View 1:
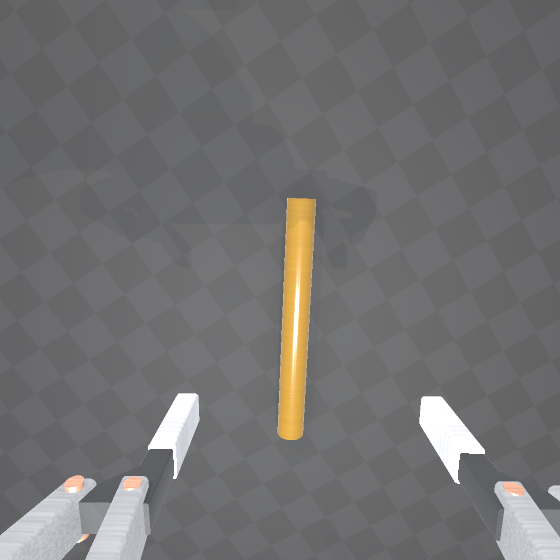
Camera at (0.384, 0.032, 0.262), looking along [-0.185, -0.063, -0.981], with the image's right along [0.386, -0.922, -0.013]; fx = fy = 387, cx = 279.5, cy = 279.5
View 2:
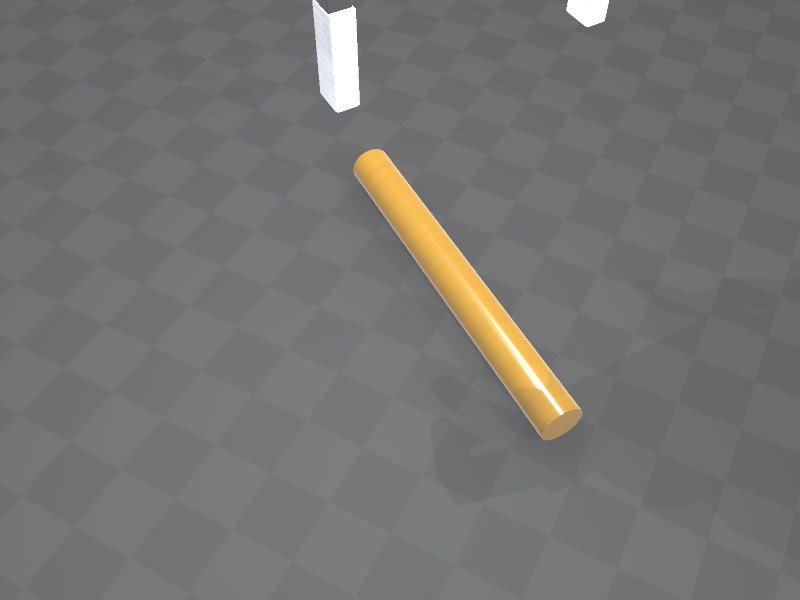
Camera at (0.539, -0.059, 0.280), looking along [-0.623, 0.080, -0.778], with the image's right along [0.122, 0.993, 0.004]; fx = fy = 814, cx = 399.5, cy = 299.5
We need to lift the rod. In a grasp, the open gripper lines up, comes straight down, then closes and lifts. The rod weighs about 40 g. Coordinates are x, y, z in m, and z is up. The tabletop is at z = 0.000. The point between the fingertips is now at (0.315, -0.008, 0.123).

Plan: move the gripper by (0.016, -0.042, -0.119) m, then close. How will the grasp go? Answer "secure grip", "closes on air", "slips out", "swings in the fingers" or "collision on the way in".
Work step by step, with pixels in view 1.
Open fingertips: (300, 321) and (425, 322)
Their height above the table: 0.005 m
Way in: a finger hits the rod at (295, 335).
Answer: collision on the way in

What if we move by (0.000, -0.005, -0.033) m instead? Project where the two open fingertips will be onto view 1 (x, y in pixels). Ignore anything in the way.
(224, 375) and (405, 377)

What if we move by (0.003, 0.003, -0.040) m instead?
(213, 359) and (389, 361)

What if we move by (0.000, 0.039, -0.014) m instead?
(120, 357) and (325, 359)

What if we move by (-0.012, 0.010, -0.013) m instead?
(174, 406) and (375, 409)
